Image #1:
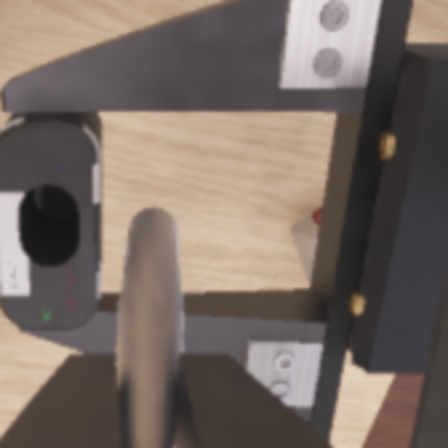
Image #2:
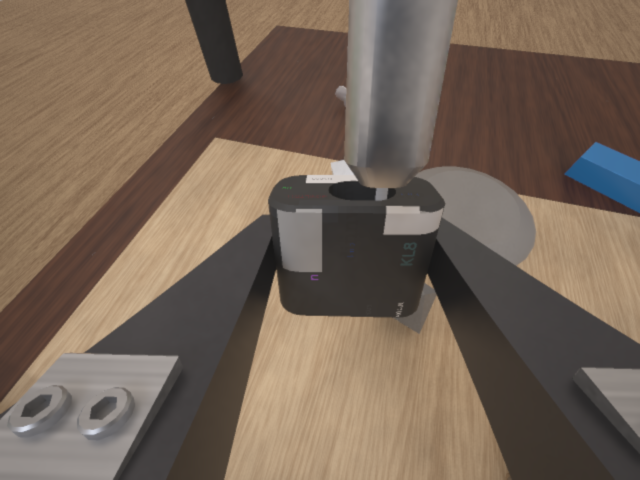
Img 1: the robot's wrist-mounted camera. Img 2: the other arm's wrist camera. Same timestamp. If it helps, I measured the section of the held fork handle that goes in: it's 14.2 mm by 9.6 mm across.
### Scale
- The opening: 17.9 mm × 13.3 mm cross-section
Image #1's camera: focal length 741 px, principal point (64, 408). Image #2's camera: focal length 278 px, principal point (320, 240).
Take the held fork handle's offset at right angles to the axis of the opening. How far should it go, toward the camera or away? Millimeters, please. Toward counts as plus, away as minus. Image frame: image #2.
-21.1 mm
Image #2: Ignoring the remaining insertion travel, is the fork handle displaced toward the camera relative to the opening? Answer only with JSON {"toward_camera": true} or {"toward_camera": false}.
{"toward_camera": true}
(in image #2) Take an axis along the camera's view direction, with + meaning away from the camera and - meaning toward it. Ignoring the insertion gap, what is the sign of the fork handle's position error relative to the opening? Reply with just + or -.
-
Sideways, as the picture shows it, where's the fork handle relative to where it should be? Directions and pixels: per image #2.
Too far right
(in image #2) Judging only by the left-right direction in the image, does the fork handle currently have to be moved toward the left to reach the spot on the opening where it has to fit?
Yes
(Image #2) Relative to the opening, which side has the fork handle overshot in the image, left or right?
Right
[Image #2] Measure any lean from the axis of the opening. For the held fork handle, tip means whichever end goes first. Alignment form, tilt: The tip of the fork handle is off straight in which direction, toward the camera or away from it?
The tip is off straight by 3° toward the camera.
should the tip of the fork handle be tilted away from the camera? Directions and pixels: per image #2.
yes
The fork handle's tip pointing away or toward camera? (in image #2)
toward
